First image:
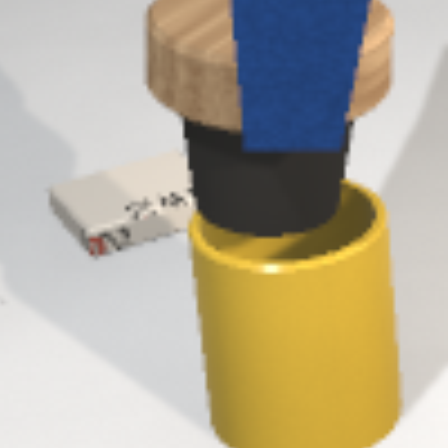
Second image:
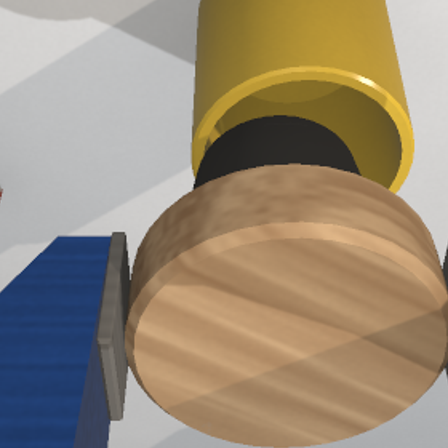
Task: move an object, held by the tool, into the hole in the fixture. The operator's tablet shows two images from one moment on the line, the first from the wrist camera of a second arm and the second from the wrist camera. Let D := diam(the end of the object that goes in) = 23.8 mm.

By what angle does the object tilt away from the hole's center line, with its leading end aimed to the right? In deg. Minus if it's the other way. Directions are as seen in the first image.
-6
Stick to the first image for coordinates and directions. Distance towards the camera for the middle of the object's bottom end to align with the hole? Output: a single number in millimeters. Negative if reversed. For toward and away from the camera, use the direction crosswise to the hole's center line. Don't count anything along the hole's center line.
3.1
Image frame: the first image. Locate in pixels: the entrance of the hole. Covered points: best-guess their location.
[287, 217]
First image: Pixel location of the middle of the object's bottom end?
[266, 201]
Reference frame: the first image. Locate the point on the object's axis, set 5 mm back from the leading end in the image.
[266, 169]
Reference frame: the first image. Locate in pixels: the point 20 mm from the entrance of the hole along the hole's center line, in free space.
[274, 86]
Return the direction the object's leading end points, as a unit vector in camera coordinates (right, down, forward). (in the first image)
[0.00, 0.93, 0.36]
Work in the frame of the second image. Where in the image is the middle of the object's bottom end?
[276, 184]
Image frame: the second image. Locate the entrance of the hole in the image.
[302, 162]
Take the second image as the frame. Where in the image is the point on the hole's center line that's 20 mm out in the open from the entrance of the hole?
[311, 285]
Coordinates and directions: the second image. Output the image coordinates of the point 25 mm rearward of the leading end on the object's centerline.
[287, 329]
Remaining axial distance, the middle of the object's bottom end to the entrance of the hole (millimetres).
1.2 mm
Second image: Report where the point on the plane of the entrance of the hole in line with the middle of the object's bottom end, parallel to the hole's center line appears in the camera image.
[276, 177]
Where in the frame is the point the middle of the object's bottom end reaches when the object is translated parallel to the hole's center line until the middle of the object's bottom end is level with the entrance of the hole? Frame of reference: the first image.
[267, 209]
